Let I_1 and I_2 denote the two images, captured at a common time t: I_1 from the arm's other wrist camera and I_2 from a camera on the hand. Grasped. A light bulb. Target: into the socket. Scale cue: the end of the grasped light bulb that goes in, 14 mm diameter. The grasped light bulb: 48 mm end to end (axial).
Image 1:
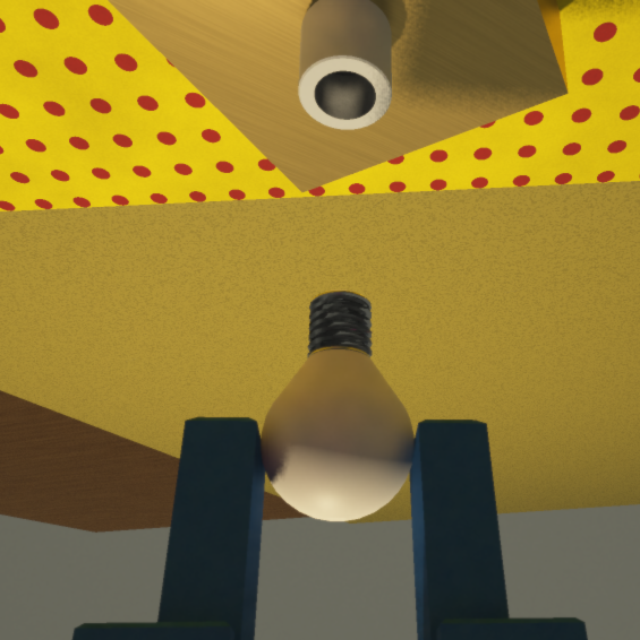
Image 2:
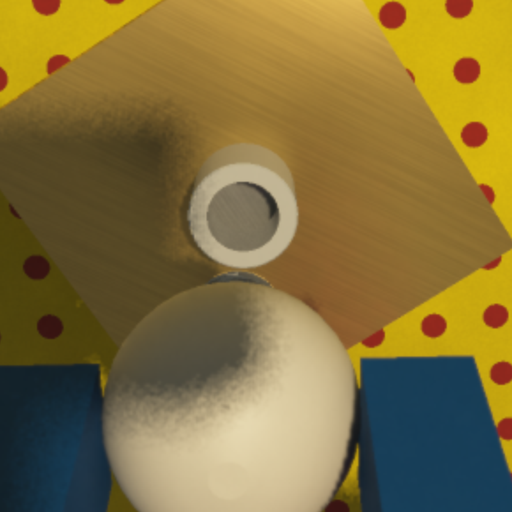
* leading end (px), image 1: (340, 304)
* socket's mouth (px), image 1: (345, 96)
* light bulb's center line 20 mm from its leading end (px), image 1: (339, 389)
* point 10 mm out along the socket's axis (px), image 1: (344, 130)
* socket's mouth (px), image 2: (243, 216)
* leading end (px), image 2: (237, 311)
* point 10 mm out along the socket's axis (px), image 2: (242, 231)
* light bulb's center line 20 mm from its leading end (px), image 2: (234, 368)
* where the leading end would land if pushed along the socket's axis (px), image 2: (243, 209)
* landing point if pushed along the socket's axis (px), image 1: (344, 101)
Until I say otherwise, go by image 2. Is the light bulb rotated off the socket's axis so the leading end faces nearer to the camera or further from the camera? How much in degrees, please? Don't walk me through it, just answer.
0°
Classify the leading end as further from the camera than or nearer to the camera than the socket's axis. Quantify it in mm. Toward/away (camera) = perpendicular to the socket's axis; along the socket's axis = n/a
2 mm nearer
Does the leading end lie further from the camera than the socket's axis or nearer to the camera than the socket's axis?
nearer
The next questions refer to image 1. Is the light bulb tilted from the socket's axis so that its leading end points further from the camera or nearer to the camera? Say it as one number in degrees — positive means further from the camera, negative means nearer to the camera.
0
